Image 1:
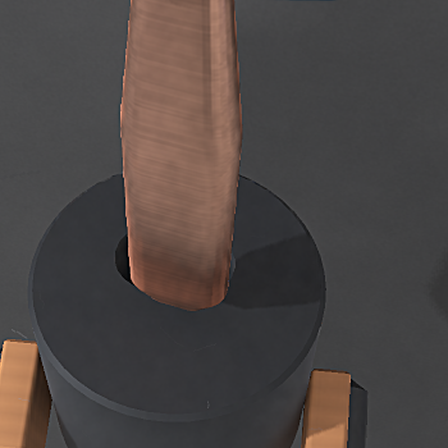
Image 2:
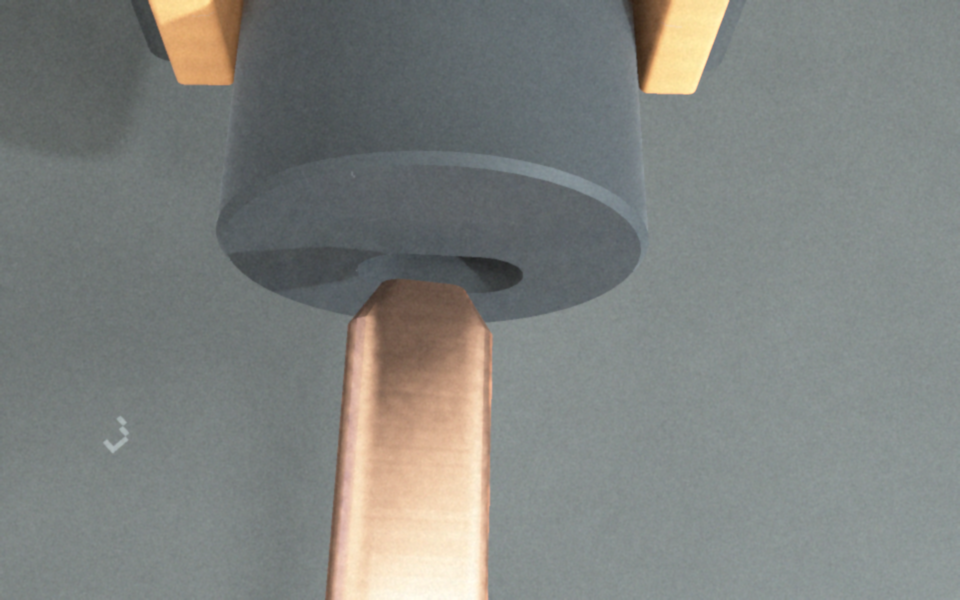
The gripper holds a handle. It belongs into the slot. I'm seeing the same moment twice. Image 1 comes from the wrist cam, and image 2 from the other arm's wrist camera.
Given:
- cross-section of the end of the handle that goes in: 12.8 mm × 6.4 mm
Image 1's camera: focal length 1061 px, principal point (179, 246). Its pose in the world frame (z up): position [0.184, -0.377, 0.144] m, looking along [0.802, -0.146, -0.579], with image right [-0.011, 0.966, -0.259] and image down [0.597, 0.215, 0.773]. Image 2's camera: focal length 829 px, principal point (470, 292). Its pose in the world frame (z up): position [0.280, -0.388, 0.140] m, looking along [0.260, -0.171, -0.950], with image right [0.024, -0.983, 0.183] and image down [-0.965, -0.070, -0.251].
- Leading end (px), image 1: (178, 294)
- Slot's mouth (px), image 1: (174, 259)
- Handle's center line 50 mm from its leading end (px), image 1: (182, 26)
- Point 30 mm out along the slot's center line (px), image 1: (170, 123)
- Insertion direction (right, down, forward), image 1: [0.01, 0.53, 0.85]
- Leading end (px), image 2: (422, 288)
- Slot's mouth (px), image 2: (440, 274)
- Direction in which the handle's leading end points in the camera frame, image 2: [0.03, -0.94, 0.35]
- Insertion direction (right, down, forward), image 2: [0.01, -0.94, 0.34]
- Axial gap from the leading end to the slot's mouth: 4 mm
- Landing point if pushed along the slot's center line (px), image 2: (424, 243)
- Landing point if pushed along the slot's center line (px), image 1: (179, 310)
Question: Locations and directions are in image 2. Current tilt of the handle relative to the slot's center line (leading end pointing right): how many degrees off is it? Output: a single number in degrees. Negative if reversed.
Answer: 1
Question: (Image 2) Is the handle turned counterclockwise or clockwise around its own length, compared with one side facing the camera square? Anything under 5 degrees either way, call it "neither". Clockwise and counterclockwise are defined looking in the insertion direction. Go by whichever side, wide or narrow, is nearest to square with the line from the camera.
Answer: Clockwise
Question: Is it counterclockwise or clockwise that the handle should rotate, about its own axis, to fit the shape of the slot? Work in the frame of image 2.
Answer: Counterclockwise
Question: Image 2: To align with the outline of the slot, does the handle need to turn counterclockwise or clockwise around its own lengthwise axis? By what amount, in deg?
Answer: Counterclockwise, 8 degrees
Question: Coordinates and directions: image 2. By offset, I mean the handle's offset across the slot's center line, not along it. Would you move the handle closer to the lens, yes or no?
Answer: No
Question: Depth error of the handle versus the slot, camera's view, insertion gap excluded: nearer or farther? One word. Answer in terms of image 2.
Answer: nearer
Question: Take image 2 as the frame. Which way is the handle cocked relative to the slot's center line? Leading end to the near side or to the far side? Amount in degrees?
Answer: Far side, 1 degree
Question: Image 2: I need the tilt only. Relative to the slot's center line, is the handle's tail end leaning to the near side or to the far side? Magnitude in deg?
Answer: Near side, 1 degree
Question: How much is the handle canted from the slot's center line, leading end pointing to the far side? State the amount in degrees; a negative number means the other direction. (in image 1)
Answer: 1
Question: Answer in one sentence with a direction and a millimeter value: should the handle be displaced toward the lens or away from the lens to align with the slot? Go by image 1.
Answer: It should be displaced 8 mm away from the lens.
